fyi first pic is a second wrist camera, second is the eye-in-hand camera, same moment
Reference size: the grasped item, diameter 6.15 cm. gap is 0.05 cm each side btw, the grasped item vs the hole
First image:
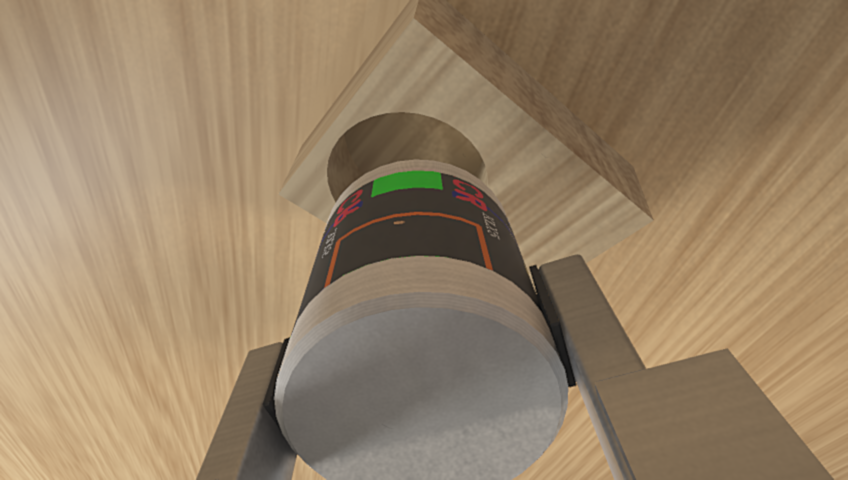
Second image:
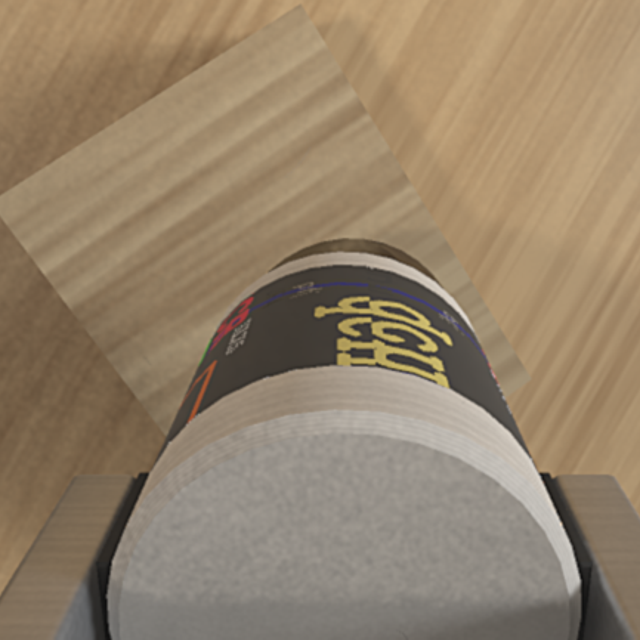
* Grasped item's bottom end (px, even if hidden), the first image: (418, 244)
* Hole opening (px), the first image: (407, 185)
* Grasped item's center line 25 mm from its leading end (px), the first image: (419, 287)
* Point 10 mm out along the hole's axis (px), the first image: (404, 201)
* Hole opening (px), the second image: (349, 354)
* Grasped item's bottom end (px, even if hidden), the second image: (344, 383)
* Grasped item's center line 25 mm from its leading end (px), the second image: (344, 441)
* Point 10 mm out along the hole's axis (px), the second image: (356, 362)
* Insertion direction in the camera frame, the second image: [-0.18, -0.12, 0.98]
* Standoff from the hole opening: 34.5 mm
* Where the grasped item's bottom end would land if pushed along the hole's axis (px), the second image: (321, 351)
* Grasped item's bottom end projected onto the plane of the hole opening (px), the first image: (426, 183)
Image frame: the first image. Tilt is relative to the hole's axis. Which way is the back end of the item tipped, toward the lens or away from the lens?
Toward the lens
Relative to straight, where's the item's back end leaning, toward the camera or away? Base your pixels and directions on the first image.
It's leaning toward the camera.
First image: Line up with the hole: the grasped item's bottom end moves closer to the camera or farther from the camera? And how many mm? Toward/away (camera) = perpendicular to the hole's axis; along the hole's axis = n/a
2.4 mm farther
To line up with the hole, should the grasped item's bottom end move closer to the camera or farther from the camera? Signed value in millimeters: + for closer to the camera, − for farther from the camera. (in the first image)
-2.4
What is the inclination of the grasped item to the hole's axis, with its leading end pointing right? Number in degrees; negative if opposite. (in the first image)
-4
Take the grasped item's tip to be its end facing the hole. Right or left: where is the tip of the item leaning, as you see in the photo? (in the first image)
left
